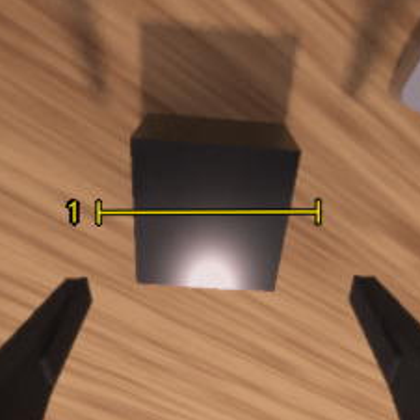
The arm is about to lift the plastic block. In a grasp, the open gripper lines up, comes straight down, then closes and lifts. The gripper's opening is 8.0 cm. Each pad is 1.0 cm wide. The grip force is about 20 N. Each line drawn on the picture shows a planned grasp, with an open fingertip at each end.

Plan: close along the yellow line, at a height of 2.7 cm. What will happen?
It's held firmly, and lifts cleanly.
